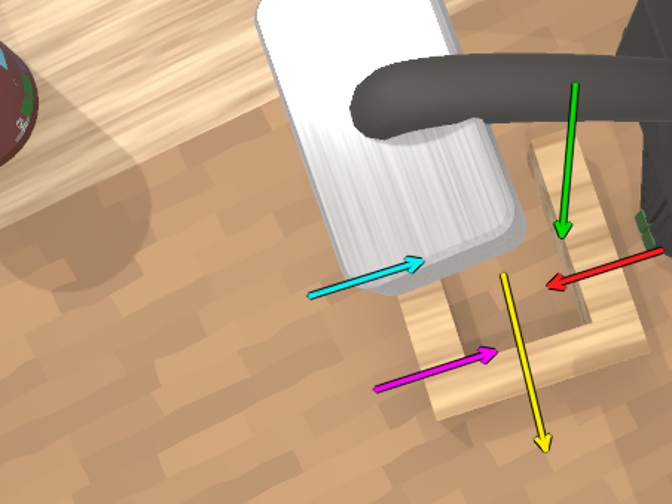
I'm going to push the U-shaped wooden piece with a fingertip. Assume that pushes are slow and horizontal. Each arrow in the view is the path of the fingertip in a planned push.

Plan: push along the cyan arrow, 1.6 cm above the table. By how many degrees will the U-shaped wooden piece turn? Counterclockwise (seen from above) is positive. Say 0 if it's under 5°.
-6
